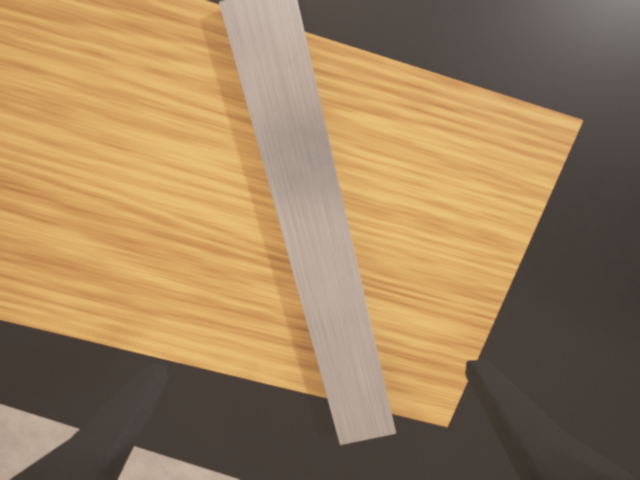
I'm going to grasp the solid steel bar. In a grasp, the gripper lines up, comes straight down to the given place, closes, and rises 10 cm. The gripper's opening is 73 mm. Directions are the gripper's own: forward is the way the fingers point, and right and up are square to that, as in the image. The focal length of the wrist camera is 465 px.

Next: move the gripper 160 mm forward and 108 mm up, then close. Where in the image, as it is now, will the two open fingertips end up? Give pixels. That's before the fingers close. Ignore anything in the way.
(239, 4) and (384, 3)

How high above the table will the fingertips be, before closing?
10 mm

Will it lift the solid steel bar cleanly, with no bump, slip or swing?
No
